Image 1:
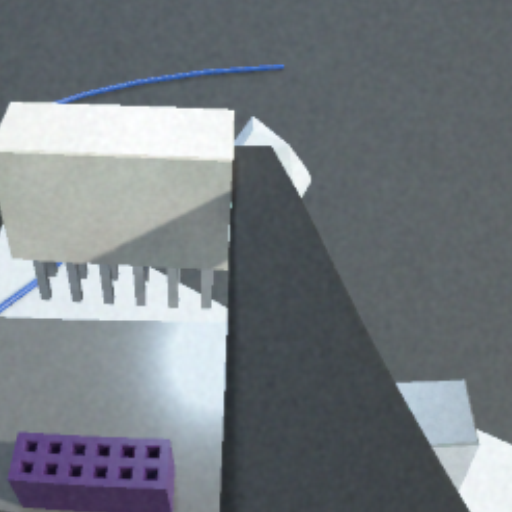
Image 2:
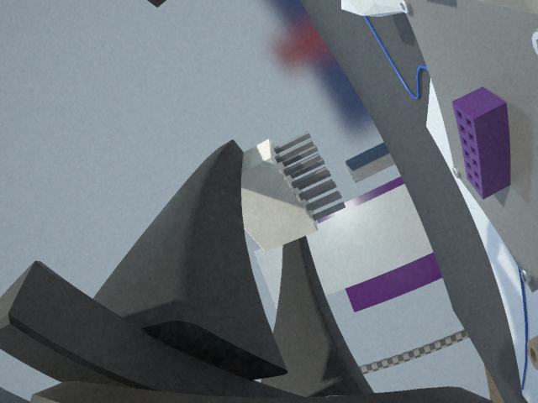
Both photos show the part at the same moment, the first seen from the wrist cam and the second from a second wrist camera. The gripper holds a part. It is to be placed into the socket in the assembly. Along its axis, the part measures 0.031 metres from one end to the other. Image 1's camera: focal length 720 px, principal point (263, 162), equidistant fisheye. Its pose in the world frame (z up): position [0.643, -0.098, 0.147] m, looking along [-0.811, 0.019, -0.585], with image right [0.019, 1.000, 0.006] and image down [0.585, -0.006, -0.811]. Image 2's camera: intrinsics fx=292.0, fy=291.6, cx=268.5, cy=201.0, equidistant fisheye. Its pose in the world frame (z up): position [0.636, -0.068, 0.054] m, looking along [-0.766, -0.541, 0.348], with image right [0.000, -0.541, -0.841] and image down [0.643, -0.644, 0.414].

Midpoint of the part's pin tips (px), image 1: (127, 289)
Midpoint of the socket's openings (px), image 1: (88, 460)
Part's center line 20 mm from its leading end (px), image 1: (118, 194)
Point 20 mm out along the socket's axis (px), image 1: (69, 403)
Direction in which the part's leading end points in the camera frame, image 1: [-0.07, 0.78, 0.62]
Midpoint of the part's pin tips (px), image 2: (328, 171)
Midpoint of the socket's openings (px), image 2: (470, 153)
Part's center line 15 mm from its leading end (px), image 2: (284, 191)
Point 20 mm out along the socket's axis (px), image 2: (415, 180)
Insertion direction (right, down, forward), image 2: [0.84, -0.41, -0.35]
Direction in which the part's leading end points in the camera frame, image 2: [0.87, -0.40, -0.28]
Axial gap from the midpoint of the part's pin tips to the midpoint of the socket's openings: 43.1 mm
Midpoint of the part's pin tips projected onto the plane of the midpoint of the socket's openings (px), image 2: (453, 109)
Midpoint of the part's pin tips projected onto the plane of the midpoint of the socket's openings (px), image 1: (154, 436)

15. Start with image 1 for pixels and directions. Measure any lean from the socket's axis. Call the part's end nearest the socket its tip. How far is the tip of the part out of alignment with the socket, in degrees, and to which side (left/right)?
2.4 degrees, left

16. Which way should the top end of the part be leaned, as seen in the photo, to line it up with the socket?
Left

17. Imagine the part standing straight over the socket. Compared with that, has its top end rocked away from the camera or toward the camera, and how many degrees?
Toward the camera, 3.4 degrees.

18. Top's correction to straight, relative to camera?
3.4° away from the camera.

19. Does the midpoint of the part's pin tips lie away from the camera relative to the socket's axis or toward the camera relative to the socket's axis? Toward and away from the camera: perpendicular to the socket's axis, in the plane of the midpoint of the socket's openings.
Away

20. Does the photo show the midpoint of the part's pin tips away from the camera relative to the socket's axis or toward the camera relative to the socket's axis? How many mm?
Away, 1.8 mm
